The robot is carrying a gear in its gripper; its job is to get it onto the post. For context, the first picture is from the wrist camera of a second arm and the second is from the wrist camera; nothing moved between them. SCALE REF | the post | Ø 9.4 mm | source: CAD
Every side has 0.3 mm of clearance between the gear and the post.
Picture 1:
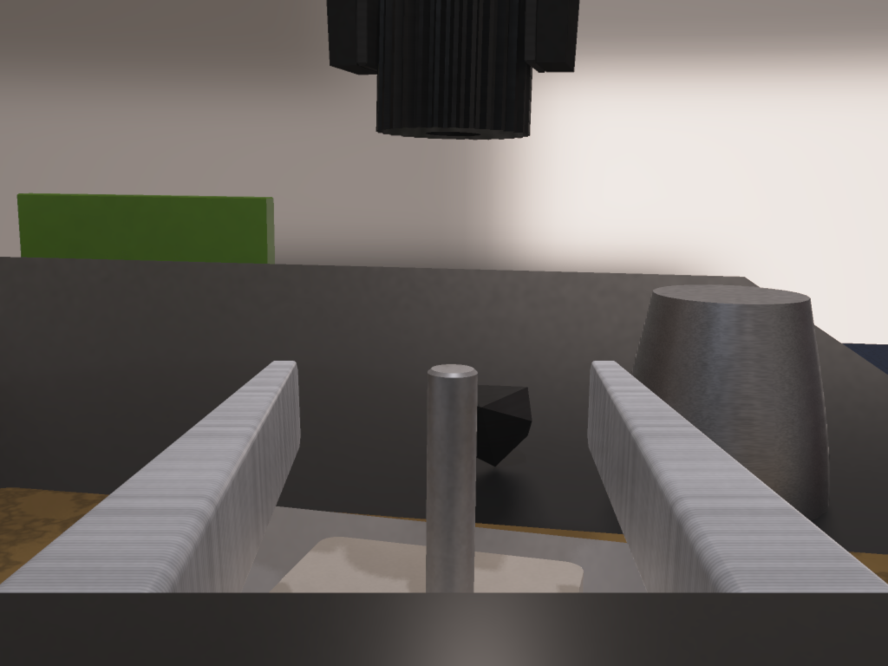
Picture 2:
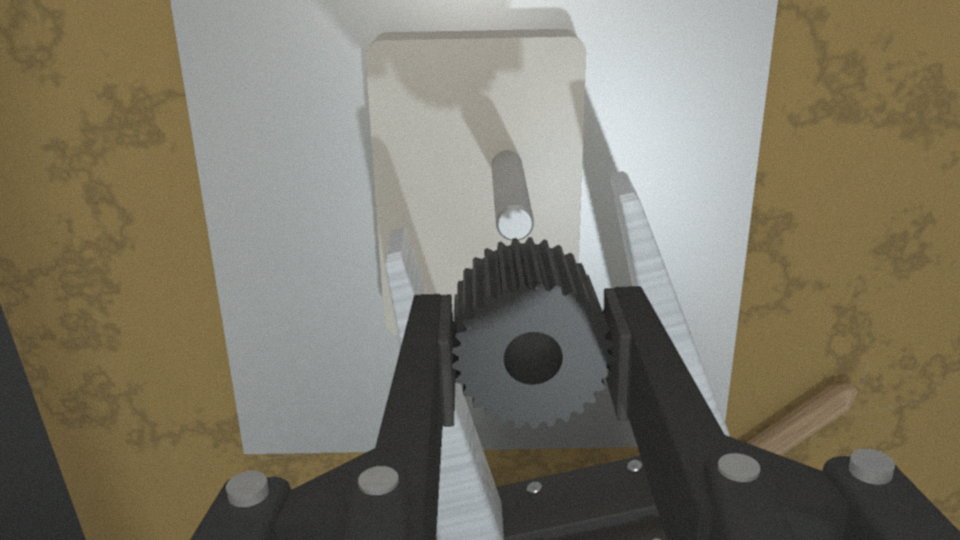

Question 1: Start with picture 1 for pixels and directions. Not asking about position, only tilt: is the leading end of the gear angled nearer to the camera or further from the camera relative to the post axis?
nearer

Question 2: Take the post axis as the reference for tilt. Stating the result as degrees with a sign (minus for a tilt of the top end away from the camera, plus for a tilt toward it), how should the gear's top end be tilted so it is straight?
+2°

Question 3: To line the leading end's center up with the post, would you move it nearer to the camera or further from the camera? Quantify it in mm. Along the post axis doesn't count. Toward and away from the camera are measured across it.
0.5 mm further

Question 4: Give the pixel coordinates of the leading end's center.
[453, 134]

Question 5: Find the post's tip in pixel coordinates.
[452, 368]

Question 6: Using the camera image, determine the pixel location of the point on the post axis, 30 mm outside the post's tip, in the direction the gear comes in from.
[454, 207]

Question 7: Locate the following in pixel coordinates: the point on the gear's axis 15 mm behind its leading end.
[455, 47]

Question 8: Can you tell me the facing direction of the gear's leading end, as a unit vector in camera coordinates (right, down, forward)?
[-0.03, 0.99, 0.13]

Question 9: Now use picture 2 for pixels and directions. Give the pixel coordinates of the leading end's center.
[524, 303]

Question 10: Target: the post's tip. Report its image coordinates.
[515, 224]

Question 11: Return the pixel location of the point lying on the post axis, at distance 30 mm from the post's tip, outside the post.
[522, 273]

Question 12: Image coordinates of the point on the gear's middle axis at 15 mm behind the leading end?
[529, 337]

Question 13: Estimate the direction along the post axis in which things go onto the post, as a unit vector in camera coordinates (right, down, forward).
[-0.01, -0.40, 0.92]

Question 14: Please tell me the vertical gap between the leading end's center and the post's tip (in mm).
43.0

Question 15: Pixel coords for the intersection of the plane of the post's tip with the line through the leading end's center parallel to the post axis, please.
[513, 226]

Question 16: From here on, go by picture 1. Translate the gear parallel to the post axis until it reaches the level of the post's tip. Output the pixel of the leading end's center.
[450, 369]
